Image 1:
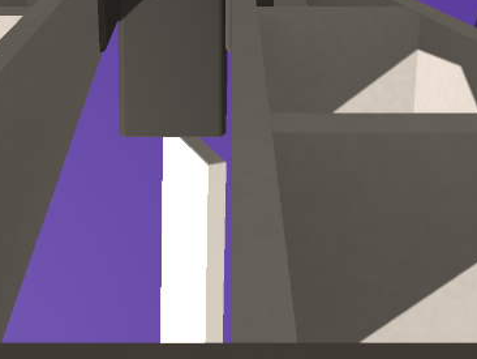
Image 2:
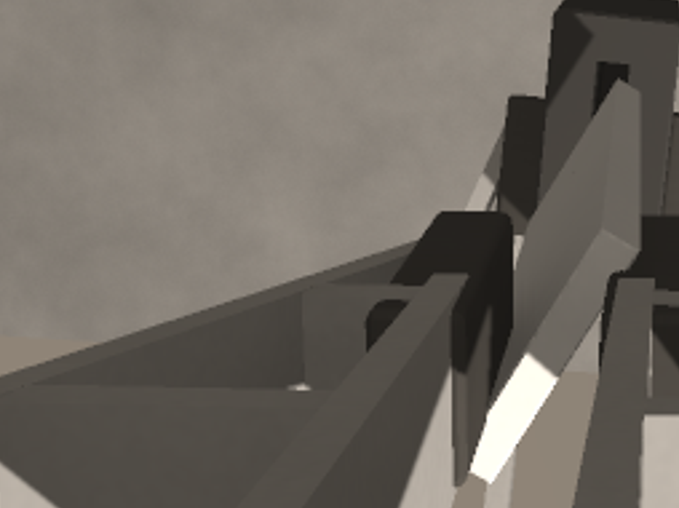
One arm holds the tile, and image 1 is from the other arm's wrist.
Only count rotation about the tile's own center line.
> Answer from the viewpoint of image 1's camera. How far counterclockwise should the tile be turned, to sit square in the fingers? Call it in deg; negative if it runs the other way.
-31

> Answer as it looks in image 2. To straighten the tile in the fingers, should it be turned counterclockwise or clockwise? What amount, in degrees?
31° counterclockwise

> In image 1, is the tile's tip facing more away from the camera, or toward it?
toward

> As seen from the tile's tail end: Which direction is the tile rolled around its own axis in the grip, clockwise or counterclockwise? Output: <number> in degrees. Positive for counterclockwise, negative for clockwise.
-31

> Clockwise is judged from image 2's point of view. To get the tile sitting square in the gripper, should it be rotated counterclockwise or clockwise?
counterclockwise
